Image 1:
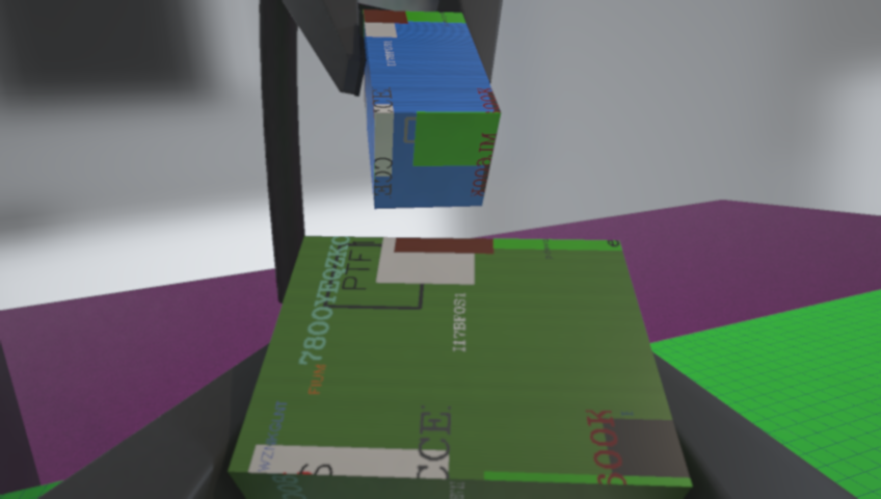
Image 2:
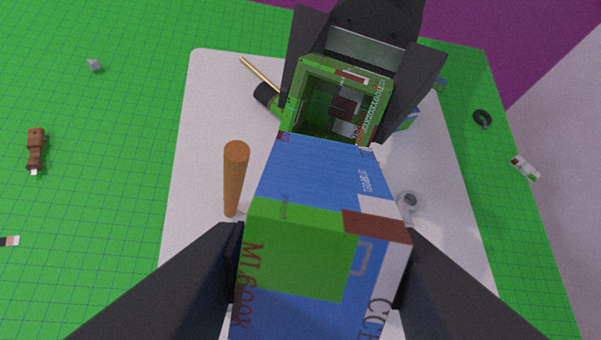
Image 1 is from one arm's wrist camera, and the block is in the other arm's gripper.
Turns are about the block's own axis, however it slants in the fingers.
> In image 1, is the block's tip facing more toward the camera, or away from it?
Toward
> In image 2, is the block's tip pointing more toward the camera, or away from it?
Away
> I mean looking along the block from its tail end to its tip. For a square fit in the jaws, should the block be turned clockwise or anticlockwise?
Anticlockwise
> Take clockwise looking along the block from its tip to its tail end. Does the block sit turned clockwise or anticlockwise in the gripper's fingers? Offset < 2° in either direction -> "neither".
Anticlockwise
